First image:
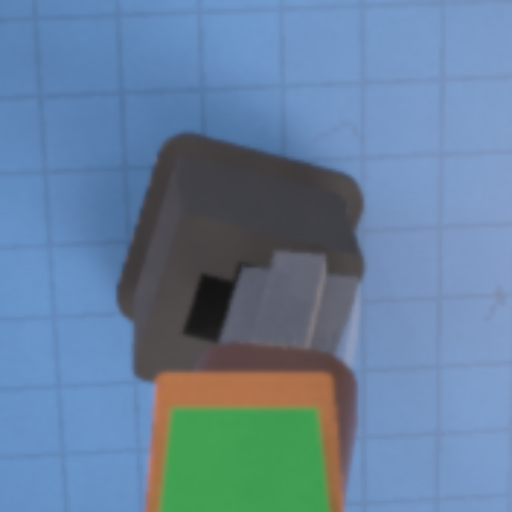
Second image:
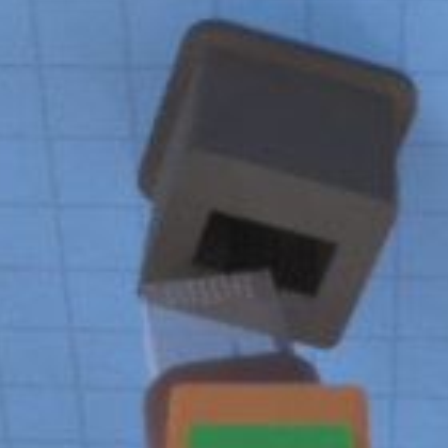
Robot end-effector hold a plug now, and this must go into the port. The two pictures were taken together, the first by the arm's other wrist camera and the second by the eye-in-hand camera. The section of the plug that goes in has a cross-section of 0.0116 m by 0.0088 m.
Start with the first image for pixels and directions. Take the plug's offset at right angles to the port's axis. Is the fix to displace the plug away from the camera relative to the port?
Yes
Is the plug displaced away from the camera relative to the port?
No
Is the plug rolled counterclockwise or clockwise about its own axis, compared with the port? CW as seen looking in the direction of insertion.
Counterclockwise
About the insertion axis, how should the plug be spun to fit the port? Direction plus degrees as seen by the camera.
CW 17.2°
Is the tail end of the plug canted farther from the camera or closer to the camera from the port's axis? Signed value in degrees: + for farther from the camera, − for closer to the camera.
6.7
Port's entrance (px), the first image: [248, 318]
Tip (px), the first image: [301, 298]
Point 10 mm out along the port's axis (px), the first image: [255, 366]
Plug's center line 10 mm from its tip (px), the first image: [285, 360]
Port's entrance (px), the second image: [264, 254]
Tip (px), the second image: [206, 306]
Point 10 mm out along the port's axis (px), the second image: [256, 332]
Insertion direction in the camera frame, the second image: [0.06, -0.54, 0.84]
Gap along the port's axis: 3.2 mm
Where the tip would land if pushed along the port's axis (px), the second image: [209, 282]
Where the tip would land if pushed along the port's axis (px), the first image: [298, 283]
